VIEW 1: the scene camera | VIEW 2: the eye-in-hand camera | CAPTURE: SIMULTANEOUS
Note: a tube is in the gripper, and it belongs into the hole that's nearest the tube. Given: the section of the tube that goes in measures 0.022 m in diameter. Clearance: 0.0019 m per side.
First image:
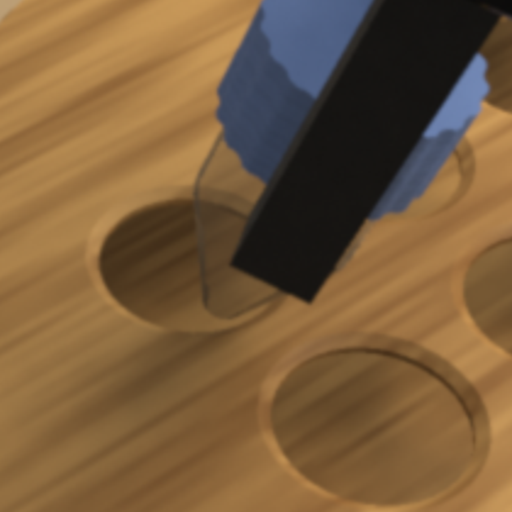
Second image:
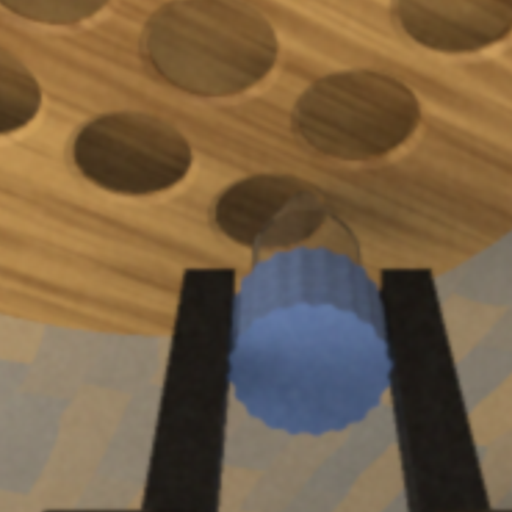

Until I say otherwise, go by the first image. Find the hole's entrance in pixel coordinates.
(190, 257)
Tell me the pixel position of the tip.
(221, 303)
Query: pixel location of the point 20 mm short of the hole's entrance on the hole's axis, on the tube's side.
(201, 152)
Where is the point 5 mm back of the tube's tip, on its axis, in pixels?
(234, 281)
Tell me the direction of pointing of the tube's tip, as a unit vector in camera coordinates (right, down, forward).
[-0.23, 0.61, 0.76]
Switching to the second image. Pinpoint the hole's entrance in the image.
(271, 218)
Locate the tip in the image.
(304, 201)
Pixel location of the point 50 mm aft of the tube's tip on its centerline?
(309, 370)
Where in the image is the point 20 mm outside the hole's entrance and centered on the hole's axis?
(270, 294)
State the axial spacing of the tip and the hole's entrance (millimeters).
0.9 mm
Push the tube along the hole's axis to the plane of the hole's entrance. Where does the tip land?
(304, 198)
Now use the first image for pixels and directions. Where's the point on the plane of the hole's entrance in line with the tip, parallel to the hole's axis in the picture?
(221, 307)
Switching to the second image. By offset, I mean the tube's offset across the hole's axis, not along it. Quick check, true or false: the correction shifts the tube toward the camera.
False
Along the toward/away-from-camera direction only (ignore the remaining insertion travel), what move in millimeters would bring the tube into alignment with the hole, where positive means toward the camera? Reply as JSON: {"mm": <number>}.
{"mm": -6.5}
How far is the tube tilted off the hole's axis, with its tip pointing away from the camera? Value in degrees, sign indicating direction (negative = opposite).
+16
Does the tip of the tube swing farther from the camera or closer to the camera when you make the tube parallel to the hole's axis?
Closer
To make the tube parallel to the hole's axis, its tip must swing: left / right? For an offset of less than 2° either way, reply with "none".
none
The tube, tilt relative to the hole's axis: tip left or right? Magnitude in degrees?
0°
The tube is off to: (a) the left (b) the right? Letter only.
b
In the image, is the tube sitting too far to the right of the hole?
Yes
